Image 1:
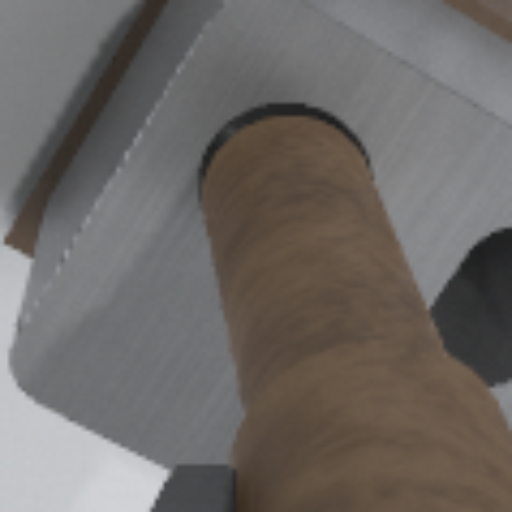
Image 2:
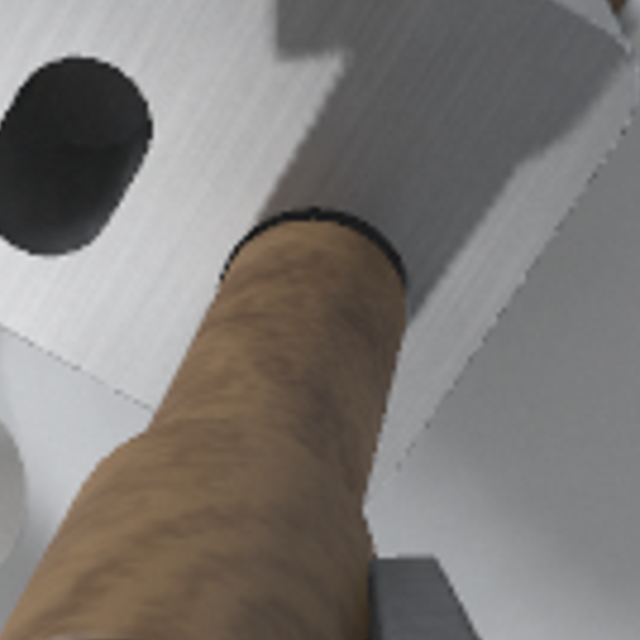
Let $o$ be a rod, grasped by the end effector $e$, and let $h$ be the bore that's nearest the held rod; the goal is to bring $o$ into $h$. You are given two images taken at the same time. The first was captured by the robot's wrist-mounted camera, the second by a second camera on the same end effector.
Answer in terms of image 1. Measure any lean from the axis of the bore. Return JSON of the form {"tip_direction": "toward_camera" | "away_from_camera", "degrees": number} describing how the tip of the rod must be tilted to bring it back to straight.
{"tip_direction": "away_from_camera", "degrees": 2}

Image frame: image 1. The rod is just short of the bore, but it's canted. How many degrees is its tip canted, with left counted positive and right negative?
+5°
